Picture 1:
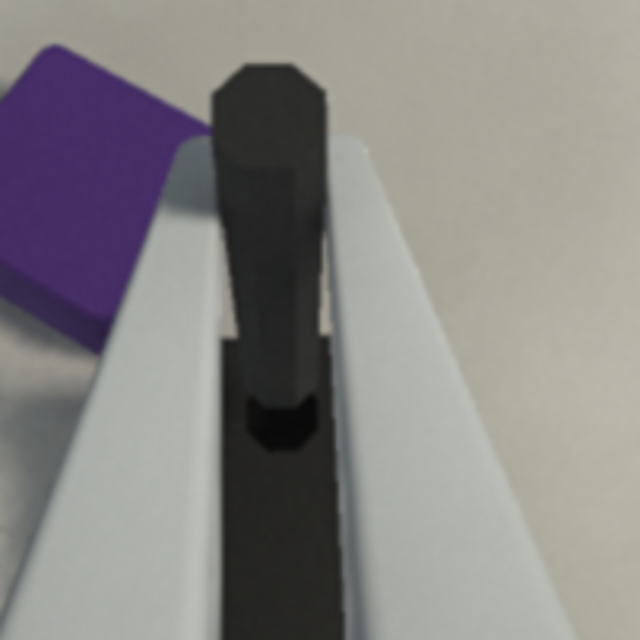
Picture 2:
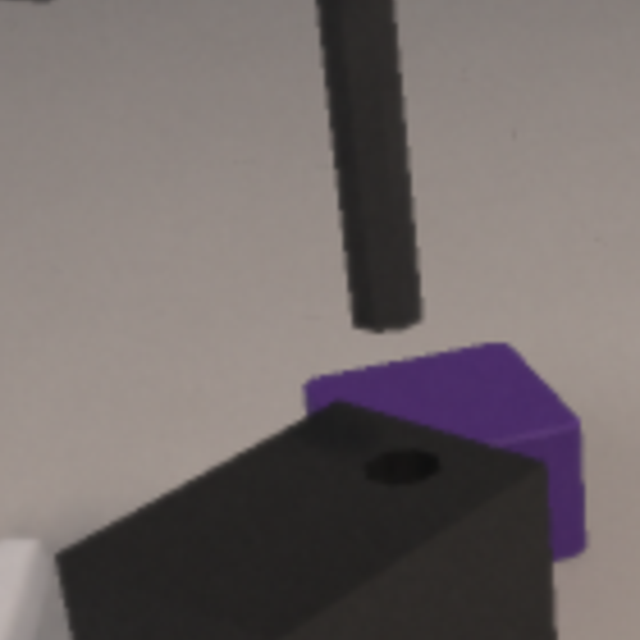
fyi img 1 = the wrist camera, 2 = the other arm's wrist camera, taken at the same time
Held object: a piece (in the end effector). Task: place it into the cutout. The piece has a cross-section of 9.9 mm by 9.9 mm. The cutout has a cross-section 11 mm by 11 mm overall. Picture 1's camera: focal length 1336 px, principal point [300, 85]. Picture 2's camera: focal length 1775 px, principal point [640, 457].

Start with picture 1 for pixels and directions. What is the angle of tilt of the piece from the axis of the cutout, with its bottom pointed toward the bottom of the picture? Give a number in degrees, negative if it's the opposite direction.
0
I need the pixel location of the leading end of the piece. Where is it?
[280, 370]
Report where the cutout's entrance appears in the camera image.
[282, 415]
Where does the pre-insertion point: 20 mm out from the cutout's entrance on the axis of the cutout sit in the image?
[280, 378]
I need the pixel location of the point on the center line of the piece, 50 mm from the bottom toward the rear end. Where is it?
[274, 232]
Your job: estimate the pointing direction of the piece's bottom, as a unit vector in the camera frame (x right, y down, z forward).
[0.00, 0.47, 0.88]
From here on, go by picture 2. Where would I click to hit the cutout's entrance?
[402, 467]
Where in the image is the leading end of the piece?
[387, 318]
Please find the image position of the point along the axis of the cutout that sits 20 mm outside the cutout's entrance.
[389, 342]
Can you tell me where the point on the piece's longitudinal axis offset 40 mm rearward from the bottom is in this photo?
[358, 35]
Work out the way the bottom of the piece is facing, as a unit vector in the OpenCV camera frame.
[0.03, 0.89, 0.46]
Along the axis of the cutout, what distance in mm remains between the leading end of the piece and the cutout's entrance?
23.7 mm
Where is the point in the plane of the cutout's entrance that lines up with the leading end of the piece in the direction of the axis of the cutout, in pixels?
[402, 467]
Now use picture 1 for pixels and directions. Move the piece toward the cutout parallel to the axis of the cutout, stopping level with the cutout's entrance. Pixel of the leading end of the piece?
[282, 415]
